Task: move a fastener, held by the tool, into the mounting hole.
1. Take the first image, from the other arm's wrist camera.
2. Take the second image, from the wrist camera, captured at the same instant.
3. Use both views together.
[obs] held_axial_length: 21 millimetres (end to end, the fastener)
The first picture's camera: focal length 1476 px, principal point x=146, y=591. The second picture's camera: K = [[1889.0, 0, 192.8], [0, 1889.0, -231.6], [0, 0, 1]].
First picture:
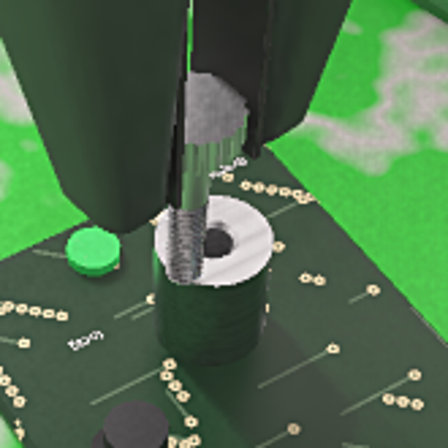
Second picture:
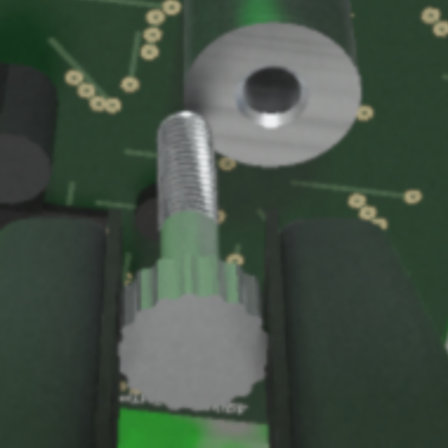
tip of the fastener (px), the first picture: x=183, y=270
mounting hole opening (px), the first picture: x=213, y=239
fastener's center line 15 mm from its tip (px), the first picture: x=191, y=161
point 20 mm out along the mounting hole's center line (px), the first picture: x=223, y=91
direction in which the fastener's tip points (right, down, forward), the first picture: [-0.03, 0.50, 0.86]
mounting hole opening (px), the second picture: x=272, y=95
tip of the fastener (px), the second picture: x=185, y=133
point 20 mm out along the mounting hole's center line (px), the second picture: x=284, y=293
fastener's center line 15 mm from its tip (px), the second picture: x=191, y=280
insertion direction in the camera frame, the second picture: [0.00, -0.46, 0.89]
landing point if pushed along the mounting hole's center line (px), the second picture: x=185, y=119
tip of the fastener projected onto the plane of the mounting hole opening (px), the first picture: x=183, y=280
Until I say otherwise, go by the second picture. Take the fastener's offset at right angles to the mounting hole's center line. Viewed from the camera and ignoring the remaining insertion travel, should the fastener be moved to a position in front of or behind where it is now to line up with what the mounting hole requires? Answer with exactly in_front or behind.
in_front
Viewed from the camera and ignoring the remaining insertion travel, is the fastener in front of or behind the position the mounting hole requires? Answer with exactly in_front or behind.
behind
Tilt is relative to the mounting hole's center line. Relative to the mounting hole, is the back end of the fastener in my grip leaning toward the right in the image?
Yes
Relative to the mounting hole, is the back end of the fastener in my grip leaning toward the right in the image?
Yes
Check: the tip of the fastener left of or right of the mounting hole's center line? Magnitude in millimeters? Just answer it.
6.3 mm left
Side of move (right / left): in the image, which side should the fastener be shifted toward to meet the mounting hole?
Right
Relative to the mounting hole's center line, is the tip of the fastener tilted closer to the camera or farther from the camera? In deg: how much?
0°
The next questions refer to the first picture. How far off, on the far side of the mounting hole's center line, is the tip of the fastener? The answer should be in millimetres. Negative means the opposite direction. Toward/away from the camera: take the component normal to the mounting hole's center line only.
-5.8
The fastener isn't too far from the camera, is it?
No, it isn't.
